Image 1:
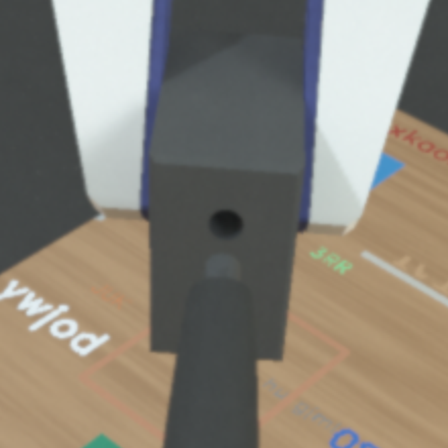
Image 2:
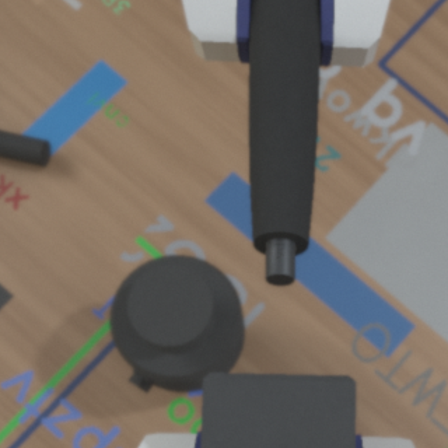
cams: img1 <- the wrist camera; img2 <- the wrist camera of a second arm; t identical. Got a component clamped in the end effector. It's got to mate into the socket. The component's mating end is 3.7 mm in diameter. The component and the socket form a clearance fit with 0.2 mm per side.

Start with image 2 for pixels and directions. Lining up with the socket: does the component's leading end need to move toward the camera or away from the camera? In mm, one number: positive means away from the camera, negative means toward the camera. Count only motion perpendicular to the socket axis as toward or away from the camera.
+2.6
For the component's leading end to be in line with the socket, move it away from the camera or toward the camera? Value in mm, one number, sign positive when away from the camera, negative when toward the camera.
+2.6
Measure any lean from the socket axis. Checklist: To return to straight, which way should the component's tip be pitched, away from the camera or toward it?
The tip should be pitched 12.2° away from the camera.
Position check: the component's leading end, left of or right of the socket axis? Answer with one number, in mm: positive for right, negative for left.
-0.1
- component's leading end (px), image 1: [222, 265]
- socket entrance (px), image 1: [226, 225]
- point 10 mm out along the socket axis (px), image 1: [222, 275]
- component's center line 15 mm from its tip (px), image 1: [215, 379]
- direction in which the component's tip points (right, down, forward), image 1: [0.02, -0.85, 0.53]
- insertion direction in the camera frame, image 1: [0.01, -0.71, 0.70]
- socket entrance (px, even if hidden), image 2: [278, 378]
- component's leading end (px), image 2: [280, 280]
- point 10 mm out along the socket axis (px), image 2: [280, 299]
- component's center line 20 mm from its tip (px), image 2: [283, 138]
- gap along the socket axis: 11.8 mm
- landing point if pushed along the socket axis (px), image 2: [277, 377]
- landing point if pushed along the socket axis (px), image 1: [227, 205]
